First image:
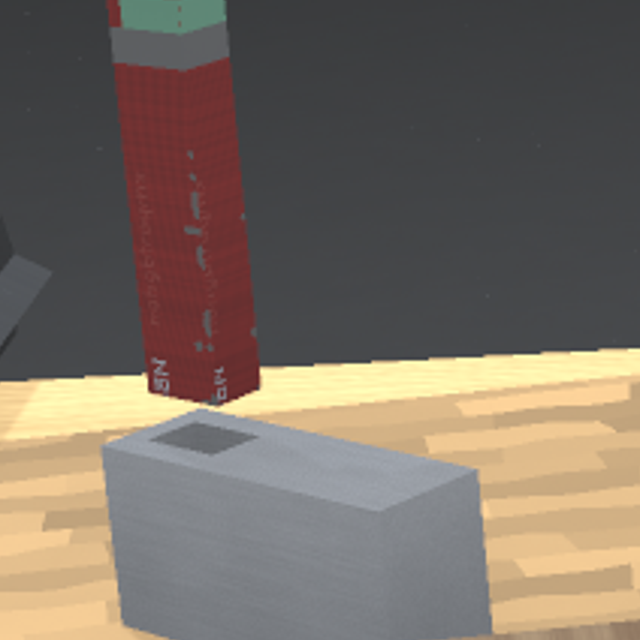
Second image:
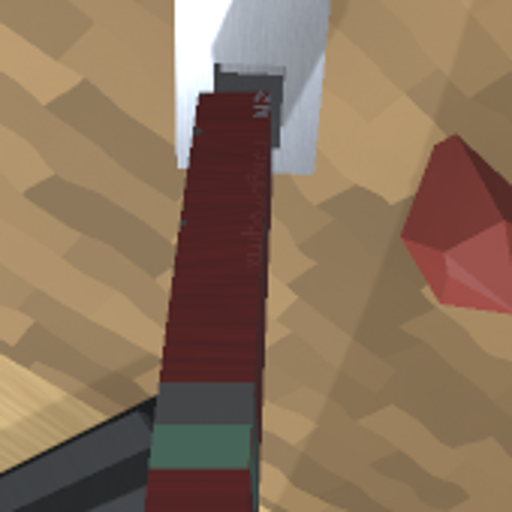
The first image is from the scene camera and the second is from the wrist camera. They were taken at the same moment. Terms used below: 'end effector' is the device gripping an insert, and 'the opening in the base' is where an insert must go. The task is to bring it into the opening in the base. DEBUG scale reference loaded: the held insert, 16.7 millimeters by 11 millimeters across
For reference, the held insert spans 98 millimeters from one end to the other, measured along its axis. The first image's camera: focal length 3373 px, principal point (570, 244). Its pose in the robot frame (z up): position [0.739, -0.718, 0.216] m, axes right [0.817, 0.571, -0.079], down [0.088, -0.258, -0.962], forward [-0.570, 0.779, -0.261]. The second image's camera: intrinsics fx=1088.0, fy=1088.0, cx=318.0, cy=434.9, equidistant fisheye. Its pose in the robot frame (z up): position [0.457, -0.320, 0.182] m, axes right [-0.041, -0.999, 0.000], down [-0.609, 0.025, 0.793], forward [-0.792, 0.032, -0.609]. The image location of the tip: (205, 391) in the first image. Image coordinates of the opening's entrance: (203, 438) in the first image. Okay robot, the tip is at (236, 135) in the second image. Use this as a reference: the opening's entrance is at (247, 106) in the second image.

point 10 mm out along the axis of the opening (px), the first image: (197, 384)
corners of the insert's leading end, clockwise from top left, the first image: (148, 393), (192, 375), (261, 388), (218, 407)
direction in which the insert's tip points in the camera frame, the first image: [0.07, 0.96, 0.27]
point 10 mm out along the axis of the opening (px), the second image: (244, 143)
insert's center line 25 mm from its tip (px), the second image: (227, 237)
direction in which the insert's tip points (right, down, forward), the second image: [0.00, -0.78, 0.62]
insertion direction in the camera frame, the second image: [0.00, -0.79, 0.61]
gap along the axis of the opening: 8.4 mm
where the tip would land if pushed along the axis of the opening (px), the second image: (239, 105)
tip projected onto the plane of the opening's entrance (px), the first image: (210, 436)
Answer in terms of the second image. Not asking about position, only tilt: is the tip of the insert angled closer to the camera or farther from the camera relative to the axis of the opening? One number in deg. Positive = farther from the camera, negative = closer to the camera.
1.0
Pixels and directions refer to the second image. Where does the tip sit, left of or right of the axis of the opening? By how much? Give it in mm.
1.4 mm left
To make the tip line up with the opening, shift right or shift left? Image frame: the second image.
right
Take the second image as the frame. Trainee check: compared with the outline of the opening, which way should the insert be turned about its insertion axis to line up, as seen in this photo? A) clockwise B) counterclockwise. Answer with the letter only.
A
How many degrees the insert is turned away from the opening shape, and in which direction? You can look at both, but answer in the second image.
4.4° counterclockwise
